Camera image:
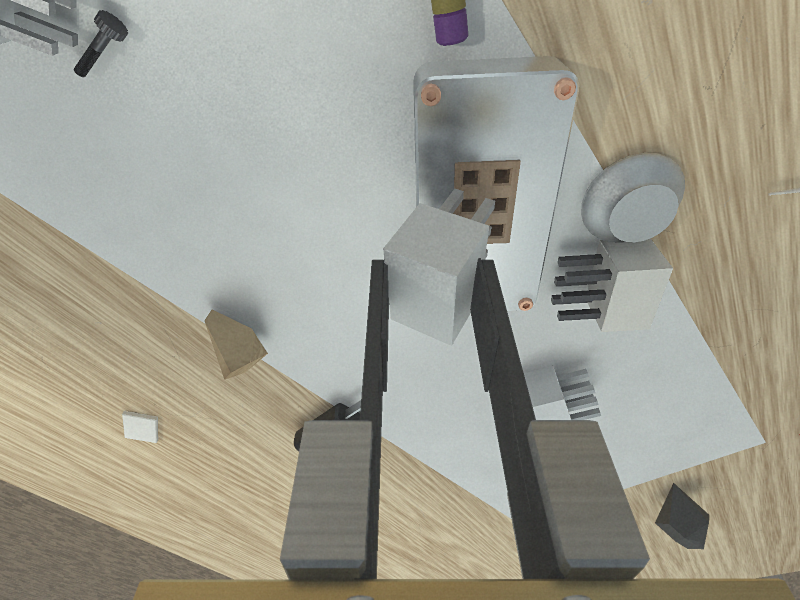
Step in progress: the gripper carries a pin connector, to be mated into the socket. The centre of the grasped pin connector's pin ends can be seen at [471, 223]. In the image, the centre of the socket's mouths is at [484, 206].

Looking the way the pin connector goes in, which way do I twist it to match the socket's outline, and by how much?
Counterclockwise, 3°
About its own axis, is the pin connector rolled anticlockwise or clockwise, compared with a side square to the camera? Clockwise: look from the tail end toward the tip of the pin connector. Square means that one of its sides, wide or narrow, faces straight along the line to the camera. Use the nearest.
anticlockwise
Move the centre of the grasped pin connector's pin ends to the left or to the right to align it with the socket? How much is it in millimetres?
6.2 mm right
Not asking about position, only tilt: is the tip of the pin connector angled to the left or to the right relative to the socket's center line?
right
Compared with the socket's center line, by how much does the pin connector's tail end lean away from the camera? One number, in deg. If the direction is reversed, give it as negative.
1
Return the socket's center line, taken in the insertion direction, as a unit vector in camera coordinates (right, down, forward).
[0.00, -0.65, 0.76]
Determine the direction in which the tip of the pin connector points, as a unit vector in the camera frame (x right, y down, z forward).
[0.50, -0.69, 0.52]
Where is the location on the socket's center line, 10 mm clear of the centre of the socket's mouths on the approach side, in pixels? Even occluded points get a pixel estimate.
[487, 219]
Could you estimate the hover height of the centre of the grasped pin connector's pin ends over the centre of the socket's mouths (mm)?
12.6
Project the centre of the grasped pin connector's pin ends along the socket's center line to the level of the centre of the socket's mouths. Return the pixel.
[467, 207]
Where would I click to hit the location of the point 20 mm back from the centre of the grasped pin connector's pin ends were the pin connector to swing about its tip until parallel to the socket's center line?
[478, 254]
